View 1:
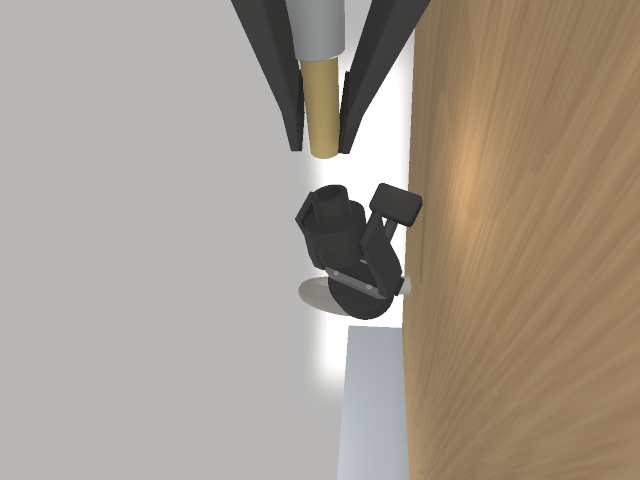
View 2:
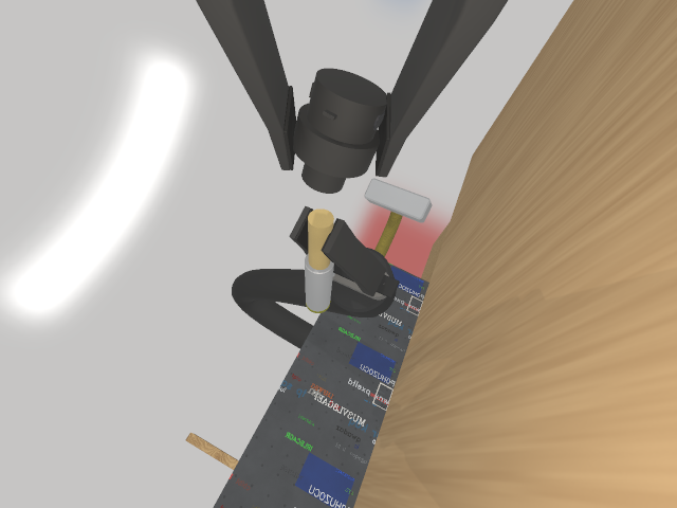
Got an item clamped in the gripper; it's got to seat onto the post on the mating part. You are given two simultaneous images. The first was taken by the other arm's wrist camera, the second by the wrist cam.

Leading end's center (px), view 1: [328, 193]
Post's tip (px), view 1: [325, 150]
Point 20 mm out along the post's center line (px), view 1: [327, 181]
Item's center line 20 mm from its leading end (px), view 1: [335, 221]
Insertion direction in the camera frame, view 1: [-0.10, -0.63, -0.77]
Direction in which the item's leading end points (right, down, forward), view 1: [-0.24, -0.77, -0.59]
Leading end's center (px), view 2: [322, 180]
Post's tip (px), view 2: [321, 218]
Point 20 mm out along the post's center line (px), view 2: [321, 192]
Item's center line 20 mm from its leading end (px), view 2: [334, 144]
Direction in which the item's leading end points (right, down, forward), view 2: [-0.28, 0.62, 0.73]
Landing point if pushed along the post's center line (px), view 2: [321, 218]
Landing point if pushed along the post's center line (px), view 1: [325, 150]
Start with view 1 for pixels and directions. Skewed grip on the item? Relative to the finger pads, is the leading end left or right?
Left
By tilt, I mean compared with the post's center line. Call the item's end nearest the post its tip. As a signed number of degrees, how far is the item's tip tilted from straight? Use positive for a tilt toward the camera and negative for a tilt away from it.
-13°
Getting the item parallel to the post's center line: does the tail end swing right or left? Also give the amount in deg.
8° left
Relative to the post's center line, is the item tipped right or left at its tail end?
Right
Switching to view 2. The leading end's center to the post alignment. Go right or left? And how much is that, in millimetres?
0.0 mm
